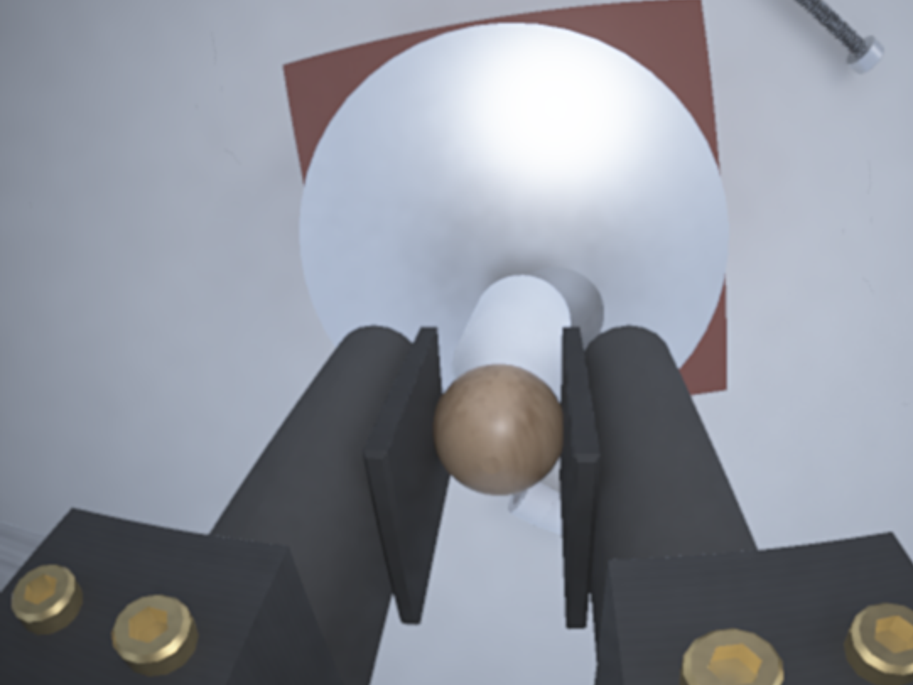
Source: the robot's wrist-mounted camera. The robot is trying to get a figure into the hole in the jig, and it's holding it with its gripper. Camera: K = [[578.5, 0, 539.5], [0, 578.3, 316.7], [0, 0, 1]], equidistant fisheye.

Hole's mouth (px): (555, 314)
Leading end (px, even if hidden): (522, 321)
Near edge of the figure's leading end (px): (523, 277)
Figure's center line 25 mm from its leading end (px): (511, 372)
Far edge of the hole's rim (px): (553, 359)
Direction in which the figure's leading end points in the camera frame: [0.04, -0.31, 0.95]
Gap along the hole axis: 0.0075 m
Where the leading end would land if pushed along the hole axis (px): (523, 308)

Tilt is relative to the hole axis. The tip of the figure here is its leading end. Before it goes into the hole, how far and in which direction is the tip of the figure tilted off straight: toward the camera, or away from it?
3° away from the camera

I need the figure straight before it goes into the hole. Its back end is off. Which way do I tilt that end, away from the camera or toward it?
Away from the camera.

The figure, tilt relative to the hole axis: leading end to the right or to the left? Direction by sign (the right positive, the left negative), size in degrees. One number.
1

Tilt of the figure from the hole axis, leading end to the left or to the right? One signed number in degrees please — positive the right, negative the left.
1

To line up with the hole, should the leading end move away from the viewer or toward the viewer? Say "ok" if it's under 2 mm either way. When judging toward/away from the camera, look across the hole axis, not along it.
ok

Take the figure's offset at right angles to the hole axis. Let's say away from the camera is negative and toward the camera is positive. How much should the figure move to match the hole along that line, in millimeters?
-1.1 mm
